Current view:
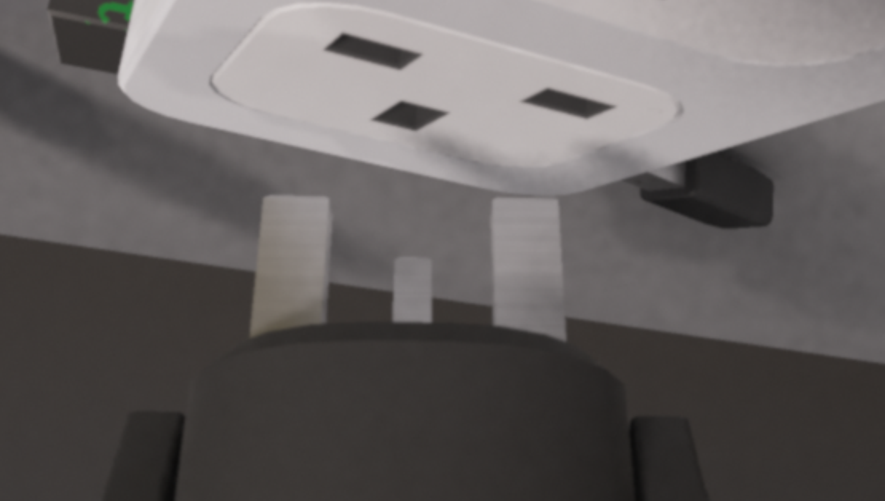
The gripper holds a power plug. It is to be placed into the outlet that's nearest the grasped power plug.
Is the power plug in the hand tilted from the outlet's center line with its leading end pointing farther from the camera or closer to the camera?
Farther
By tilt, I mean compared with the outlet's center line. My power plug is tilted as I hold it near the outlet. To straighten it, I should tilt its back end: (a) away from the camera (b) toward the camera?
a
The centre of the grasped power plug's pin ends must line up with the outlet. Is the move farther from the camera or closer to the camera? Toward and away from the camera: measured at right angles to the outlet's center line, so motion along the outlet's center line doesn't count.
Closer
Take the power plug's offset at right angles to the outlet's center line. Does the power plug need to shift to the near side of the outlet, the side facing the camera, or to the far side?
near
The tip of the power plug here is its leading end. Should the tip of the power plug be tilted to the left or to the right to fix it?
The tip should be tilted to the right.
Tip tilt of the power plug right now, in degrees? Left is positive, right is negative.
+5.7°
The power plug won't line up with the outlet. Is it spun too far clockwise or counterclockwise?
It's spun 24.9° too far counterclockwise.
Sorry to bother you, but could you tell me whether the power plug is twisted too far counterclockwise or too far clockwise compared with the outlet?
Counterclockwise
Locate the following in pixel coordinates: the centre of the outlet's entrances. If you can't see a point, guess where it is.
(435, 101)
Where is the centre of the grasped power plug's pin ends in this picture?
(412, 242)
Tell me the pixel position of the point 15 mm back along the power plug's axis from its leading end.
(409, 383)
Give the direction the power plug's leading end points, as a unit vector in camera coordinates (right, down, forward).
[0.01, -0.86, 0.50]
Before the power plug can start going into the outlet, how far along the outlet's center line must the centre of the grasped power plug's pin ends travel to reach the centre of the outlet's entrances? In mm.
15.4 mm
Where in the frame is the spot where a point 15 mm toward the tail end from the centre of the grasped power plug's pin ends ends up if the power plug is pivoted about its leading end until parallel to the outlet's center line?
(394, 387)
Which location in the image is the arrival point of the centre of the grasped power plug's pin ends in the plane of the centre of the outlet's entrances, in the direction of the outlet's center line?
(430, 104)
